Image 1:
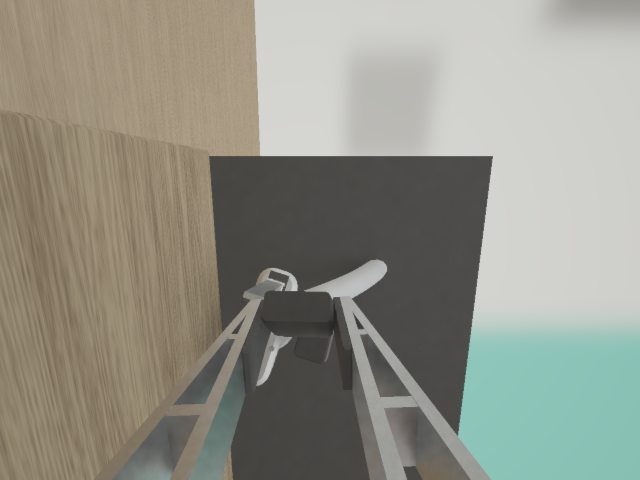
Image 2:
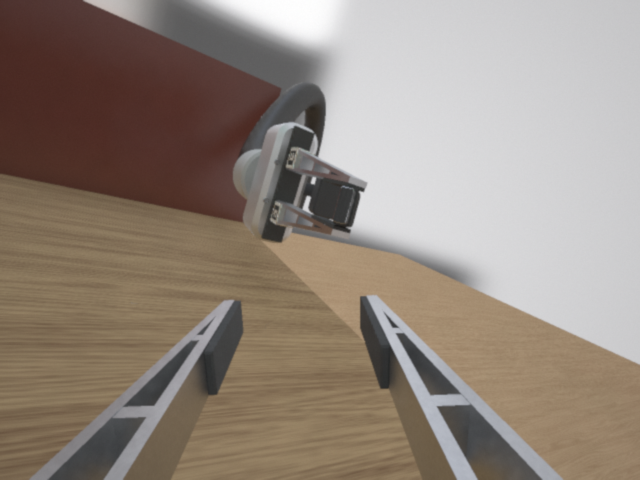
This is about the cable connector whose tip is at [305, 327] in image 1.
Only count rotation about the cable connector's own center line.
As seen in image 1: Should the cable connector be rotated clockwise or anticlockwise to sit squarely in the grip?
anticlockwise

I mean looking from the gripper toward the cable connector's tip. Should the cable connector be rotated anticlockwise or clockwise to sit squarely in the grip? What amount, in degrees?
anticlockwise, 4°

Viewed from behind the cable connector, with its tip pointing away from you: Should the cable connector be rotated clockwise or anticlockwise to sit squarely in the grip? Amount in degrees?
anticlockwise, 4°
